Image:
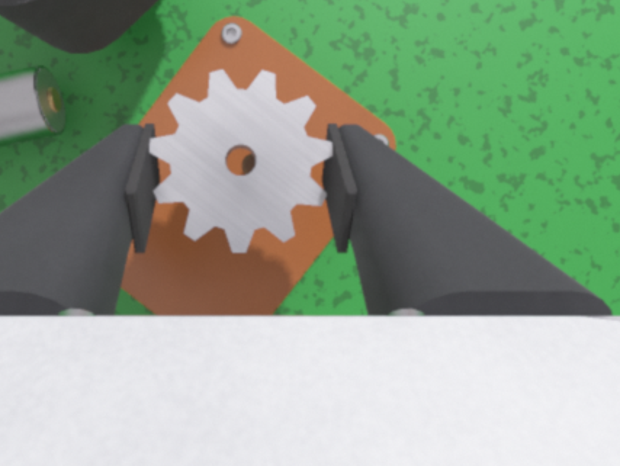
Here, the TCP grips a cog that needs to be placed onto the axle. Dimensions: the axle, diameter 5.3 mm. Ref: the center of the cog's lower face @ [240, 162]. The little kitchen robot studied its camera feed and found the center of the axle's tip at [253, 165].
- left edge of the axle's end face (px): [245, 165]
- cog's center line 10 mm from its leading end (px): [240, 160]
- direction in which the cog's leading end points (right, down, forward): [0.00, 0.00, 1.00]
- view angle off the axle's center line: 1.6 degrees
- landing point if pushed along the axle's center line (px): [241, 162]
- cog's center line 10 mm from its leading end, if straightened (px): [238, 161]
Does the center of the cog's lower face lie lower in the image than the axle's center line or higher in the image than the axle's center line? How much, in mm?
higher, 1 mm
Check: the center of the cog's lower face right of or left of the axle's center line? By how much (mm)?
left, 3 mm
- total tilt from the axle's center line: 2.9 degrees
